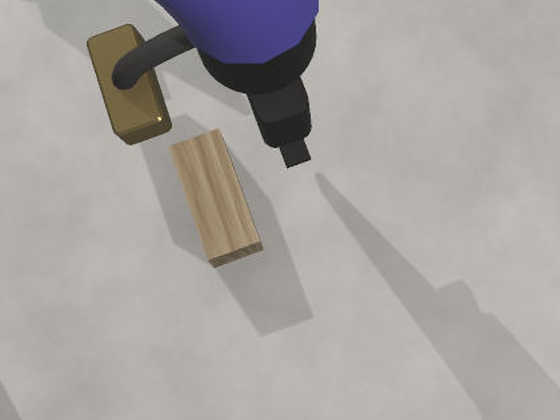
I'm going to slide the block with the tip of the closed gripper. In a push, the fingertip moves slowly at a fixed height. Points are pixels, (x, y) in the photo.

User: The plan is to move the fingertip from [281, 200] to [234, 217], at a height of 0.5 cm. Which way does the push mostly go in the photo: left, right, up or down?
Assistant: left

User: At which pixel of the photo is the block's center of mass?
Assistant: [216, 198]

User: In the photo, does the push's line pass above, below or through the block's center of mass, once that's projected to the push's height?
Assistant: Below it

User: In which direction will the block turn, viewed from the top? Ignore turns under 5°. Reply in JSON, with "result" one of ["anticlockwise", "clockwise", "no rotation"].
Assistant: {"result": "clockwise"}
